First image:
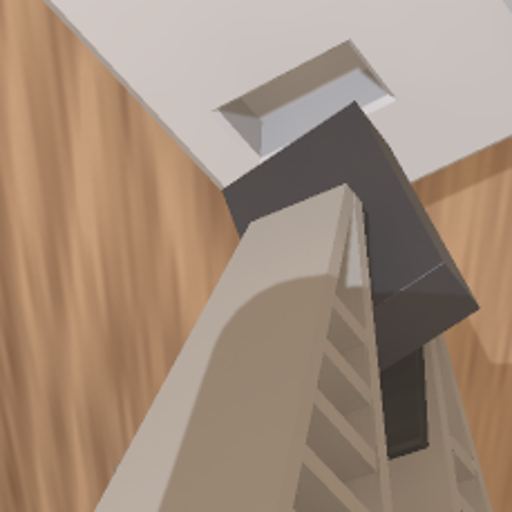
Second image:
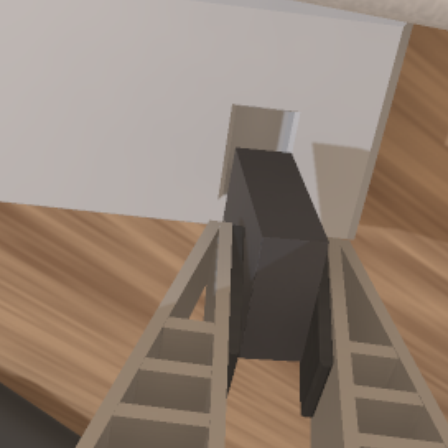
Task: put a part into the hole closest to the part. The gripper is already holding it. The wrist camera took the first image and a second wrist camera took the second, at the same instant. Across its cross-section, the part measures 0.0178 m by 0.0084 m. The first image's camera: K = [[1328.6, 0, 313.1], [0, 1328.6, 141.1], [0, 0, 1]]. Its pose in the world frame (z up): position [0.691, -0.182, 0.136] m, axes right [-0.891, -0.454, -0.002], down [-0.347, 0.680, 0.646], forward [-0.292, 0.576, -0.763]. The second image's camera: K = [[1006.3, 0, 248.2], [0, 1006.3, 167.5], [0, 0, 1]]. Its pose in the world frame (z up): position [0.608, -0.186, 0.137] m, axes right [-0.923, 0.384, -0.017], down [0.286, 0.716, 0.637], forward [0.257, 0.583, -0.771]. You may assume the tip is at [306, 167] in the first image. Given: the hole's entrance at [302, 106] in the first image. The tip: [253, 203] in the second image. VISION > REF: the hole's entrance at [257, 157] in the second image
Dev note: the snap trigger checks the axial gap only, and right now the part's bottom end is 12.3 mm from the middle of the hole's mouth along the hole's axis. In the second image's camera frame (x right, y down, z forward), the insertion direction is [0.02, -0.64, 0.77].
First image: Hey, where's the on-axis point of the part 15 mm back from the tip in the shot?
[347, 254]
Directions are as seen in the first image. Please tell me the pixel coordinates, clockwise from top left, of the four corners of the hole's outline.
[217, 113], [348, 46], [388, 98], [260, 161]
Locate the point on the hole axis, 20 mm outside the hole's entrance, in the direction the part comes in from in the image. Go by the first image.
[301, 222]
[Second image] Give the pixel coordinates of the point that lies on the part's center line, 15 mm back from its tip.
[268, 253]
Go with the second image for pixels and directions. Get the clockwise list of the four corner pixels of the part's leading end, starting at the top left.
[235, 147], [291, 152], [270, 257], [217, 253]
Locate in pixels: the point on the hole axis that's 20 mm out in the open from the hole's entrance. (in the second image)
[256, 245]
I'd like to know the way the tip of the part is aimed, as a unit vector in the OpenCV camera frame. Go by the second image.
[-0.13, -0.42, 0.90]
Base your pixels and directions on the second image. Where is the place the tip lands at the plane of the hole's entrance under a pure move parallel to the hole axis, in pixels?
[254, 152]
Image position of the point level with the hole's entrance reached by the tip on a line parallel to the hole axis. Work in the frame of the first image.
[306, 99]
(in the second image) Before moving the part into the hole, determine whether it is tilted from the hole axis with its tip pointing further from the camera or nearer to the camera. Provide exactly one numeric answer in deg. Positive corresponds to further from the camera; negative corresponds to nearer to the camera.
+14.6
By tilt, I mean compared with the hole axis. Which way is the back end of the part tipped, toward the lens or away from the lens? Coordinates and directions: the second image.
Toward the lens
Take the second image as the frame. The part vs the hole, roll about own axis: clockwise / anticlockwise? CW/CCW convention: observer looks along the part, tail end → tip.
Clockwise
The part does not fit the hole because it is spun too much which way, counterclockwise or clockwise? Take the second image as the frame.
clockwise
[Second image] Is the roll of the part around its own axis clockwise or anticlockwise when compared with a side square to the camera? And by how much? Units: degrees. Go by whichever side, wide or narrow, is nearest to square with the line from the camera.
Clockwise, 24.6°
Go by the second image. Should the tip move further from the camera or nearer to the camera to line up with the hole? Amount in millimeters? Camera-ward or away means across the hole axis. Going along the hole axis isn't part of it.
Further, 1 mm
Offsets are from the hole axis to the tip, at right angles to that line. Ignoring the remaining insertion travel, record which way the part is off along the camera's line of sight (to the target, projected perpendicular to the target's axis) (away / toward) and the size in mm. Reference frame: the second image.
Toward, 1 mm
